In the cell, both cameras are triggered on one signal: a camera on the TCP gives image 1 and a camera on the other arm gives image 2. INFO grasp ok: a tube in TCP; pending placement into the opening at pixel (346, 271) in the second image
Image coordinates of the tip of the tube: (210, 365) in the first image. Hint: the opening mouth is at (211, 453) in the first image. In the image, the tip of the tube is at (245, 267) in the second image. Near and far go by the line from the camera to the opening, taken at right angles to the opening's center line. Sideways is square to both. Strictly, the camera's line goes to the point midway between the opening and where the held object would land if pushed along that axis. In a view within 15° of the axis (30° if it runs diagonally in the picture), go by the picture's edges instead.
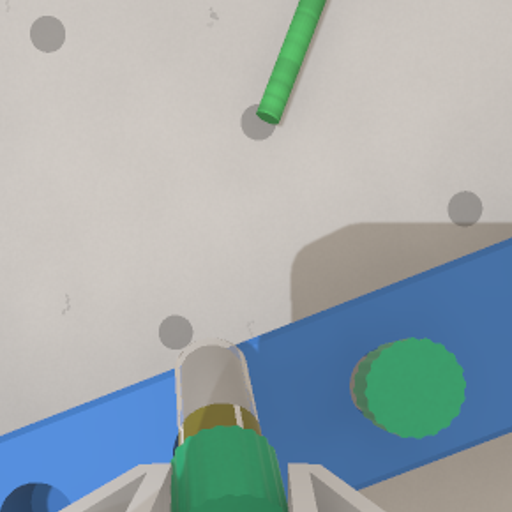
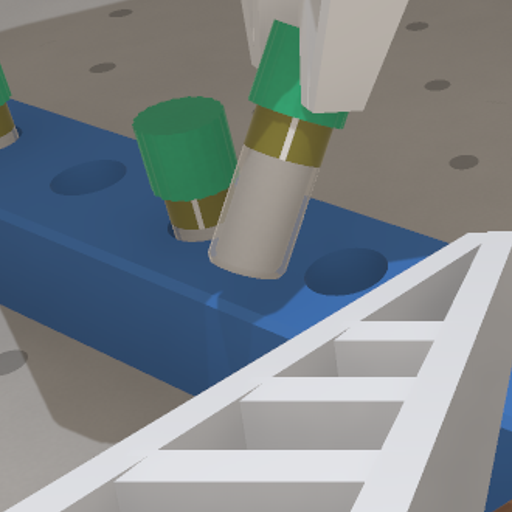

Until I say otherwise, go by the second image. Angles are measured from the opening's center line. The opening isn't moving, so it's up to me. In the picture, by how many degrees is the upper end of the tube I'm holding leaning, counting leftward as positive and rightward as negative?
-29°

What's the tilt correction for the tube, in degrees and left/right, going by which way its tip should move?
29° right

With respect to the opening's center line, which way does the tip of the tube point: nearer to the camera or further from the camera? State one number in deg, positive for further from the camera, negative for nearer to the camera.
-19

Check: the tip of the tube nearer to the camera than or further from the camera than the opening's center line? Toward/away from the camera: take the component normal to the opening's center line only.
nearer
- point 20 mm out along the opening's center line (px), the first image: (200, 469)
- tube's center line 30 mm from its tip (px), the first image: (227, 493)
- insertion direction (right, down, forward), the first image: [0.00, -0.08, 1.00]
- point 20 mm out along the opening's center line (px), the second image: (325, 166)
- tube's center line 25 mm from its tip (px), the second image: (296, 114)
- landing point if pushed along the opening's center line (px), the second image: (255, 307)
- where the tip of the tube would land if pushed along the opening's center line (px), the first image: (214, 366)

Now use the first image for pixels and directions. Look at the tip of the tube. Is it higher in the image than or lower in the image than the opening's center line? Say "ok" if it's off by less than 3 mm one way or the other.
higher

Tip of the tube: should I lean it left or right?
Right.
